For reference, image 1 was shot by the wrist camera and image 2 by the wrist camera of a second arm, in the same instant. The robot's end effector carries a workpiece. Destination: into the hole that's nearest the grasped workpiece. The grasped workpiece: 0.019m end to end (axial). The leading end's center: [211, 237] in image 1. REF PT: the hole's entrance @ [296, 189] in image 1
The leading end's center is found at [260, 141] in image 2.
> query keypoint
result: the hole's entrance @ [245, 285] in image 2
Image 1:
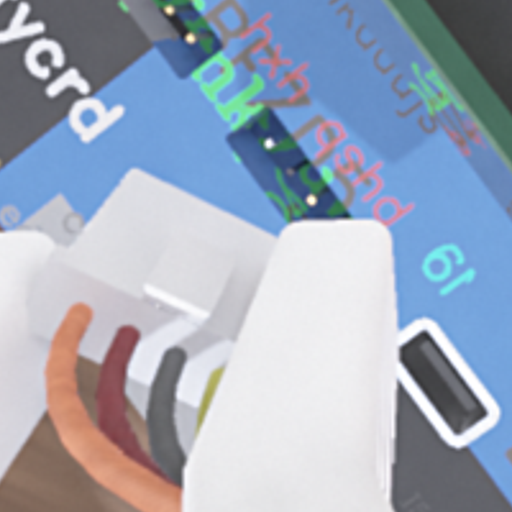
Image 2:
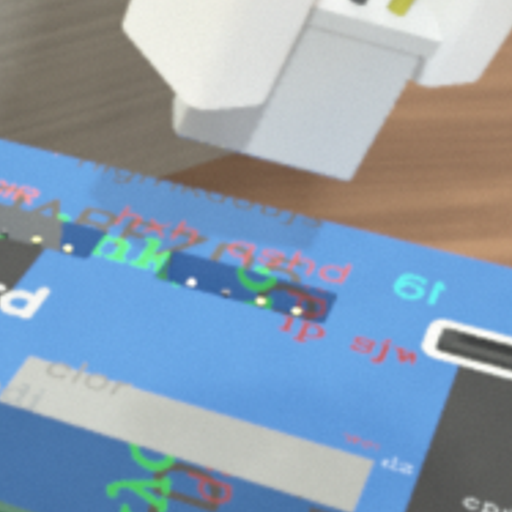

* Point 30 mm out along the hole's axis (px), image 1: [182, 265]
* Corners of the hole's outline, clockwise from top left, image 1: [222, 137], [267, 103], [370, 240], [325, 274]
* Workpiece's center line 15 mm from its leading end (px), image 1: [164, 322]
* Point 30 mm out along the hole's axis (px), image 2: [289, 46]
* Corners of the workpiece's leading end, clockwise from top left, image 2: [172, 100], [344, 146], [350, 183], [173, 136]
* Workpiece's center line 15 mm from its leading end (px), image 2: [320, 24]
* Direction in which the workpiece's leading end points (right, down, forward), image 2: [-0.23, 0.67, 0.71]
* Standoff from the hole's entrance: 19 mm
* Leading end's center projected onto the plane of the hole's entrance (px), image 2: [233, 291]
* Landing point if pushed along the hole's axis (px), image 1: [280, 191]
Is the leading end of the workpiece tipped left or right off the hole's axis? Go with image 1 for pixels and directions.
Left
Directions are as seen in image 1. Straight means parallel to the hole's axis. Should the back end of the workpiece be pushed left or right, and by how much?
Left, 8°
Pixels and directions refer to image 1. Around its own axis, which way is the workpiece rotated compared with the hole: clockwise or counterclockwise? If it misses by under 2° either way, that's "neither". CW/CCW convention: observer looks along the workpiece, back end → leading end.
Counterclockwise
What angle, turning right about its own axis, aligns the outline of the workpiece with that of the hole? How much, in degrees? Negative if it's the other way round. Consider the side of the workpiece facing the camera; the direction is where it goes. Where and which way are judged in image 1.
22
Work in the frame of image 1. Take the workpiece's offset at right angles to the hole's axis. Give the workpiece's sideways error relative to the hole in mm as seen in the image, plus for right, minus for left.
-2 mm
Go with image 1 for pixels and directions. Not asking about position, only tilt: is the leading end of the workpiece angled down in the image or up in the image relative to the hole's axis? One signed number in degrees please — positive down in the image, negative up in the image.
-13
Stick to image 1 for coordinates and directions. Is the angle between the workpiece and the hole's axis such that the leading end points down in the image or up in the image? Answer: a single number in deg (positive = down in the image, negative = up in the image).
-13
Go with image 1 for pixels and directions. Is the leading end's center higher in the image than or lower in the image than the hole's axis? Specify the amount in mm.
0 mm
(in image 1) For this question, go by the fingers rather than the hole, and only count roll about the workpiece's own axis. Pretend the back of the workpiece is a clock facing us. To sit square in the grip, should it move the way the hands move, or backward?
It should move backward, 32°.
